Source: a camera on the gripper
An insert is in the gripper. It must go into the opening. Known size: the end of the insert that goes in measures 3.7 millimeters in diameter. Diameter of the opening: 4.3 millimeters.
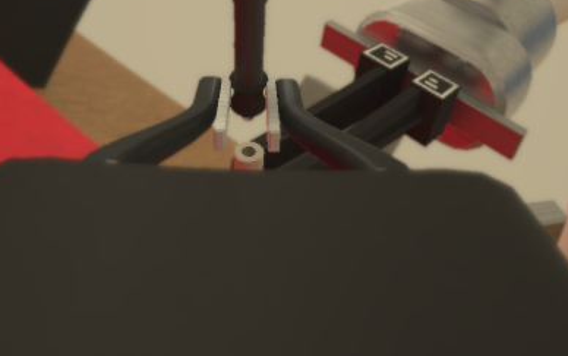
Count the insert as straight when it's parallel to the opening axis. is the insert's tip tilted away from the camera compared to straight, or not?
yes

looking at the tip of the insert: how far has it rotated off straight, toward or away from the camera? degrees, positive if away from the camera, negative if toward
+8°

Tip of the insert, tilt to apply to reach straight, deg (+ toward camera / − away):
8°

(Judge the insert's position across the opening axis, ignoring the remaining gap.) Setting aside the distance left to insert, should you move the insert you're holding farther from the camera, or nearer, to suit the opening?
Nearer
